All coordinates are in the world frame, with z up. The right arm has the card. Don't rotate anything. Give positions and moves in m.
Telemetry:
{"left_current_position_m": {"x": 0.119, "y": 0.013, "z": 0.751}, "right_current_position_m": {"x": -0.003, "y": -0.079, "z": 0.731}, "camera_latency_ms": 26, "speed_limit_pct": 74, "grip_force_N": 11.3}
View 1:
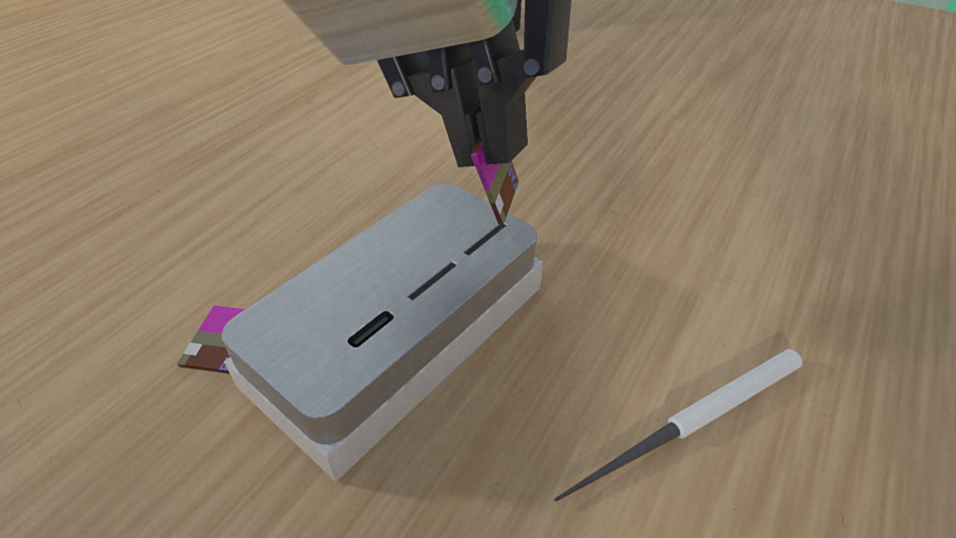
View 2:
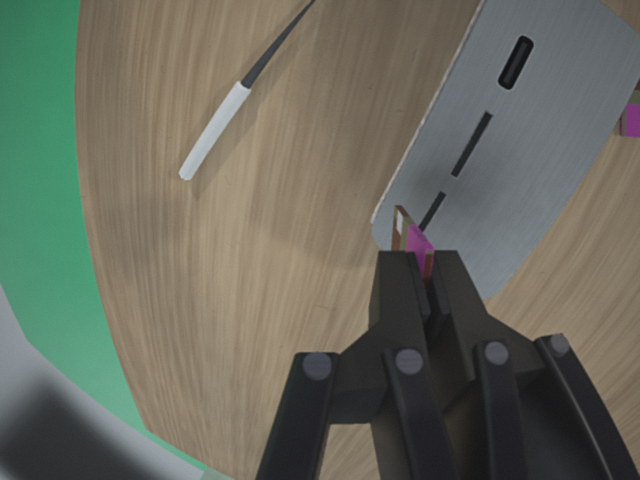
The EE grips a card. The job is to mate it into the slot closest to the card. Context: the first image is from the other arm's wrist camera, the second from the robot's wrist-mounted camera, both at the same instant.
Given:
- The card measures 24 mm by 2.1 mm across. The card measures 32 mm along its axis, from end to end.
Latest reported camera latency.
26 ms
